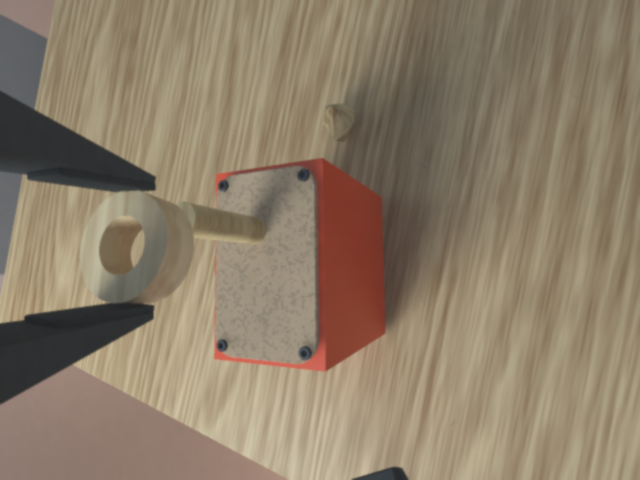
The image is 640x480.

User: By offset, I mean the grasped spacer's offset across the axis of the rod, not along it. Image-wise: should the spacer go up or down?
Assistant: Up

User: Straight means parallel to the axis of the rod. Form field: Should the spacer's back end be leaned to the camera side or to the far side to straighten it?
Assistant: The back end should be leaned 3.5° to the far side.

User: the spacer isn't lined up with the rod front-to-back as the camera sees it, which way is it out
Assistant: forward, toward the camera

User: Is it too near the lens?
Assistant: Yes

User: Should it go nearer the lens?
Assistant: No

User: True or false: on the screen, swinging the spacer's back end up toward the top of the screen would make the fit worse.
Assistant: True
